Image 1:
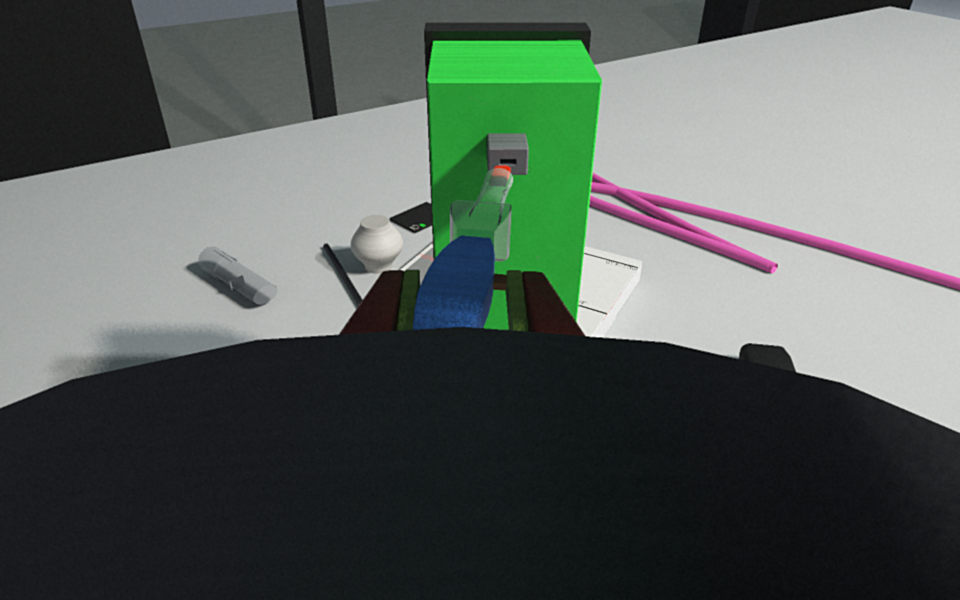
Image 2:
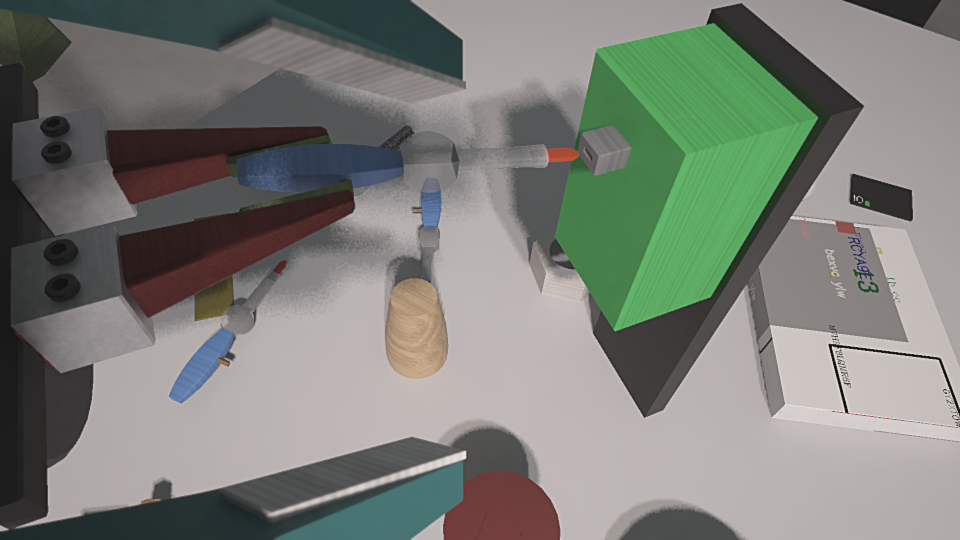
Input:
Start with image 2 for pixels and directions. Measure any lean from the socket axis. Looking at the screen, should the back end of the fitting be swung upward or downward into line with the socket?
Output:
downward

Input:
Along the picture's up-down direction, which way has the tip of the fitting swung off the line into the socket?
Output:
Downward

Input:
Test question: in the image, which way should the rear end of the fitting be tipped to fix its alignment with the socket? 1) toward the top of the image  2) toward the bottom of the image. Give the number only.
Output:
2

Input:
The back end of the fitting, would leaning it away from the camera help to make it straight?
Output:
No

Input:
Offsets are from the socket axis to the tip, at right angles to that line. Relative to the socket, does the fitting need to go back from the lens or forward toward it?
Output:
Forward toward the lens, 0.8 mm.

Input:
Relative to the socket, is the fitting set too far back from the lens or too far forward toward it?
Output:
Too far back from the lens, 0.8 mm.

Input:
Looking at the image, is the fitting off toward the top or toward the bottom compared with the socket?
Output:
It's off toward the top of the image.

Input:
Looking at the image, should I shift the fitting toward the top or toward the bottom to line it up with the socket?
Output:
Shift it toward the bottom of the image.
